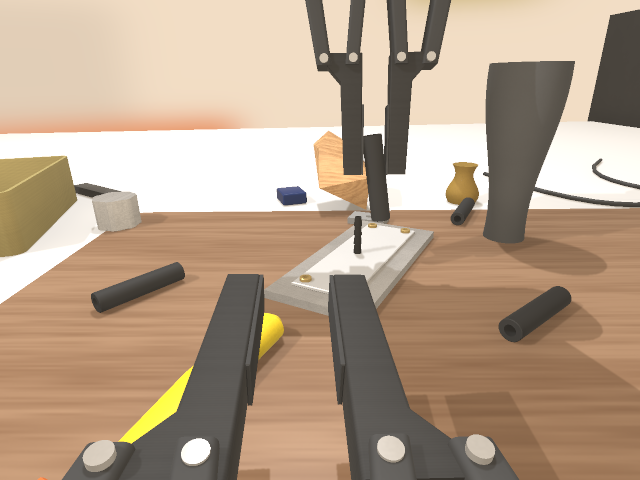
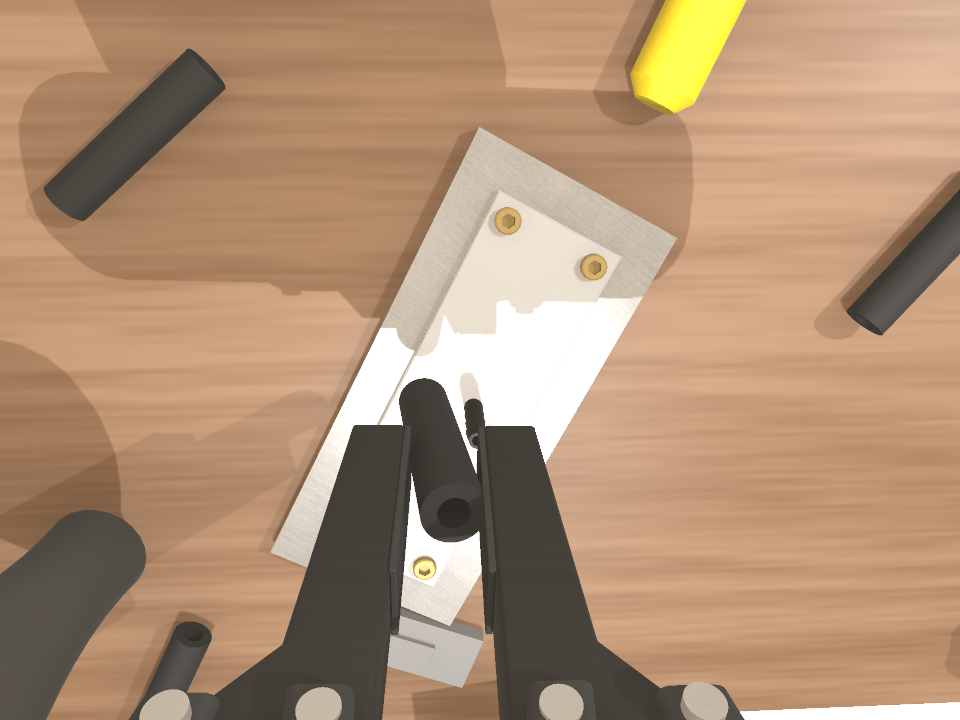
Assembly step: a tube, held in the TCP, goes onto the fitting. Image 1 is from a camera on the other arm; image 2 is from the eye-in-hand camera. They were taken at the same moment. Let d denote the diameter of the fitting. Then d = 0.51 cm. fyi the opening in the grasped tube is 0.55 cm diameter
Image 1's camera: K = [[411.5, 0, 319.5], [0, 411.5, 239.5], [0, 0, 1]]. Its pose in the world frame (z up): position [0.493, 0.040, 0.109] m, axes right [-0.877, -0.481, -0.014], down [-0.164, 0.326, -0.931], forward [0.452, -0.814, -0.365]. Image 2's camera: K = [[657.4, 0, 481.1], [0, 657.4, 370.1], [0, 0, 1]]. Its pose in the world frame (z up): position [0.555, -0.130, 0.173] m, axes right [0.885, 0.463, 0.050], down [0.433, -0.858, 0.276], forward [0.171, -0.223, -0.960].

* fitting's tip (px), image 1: (358, 216)
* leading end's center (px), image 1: (380, 219)
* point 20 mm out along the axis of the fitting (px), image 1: (358, 184)
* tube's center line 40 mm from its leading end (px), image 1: (373, 149)
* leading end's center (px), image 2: (423, 400)
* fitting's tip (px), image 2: (477, 440)
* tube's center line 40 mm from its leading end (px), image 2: (447, 489)
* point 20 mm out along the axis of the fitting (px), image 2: (481, 478)
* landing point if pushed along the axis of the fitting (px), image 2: (423, 397)
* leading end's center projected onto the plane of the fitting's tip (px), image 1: (380, 222)
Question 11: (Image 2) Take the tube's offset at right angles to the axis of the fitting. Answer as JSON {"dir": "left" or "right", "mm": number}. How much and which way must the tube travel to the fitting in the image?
{"dir": "right", "mm": 12.3}
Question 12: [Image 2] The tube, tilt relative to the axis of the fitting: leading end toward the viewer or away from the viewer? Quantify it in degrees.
toward, 4°
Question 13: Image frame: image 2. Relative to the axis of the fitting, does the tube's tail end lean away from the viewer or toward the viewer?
away
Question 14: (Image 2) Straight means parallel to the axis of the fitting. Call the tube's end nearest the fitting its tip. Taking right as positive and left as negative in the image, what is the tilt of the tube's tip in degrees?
-8°
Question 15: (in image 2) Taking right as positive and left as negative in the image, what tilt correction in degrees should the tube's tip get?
8°
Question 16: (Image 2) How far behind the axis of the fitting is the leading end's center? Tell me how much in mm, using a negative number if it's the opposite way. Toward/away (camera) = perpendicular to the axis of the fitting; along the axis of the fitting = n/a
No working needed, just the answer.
-10.9
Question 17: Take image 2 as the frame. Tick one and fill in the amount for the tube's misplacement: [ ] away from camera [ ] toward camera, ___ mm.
Toward camera, 10.9 mm
